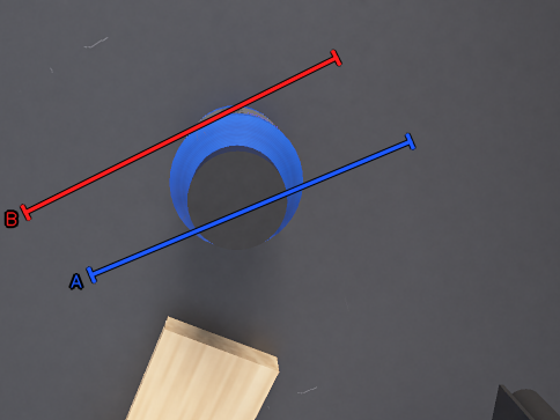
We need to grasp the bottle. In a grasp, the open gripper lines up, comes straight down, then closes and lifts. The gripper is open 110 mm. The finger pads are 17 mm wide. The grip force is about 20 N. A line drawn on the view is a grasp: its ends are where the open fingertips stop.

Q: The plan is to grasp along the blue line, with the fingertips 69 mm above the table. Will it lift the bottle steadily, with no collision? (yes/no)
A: yes
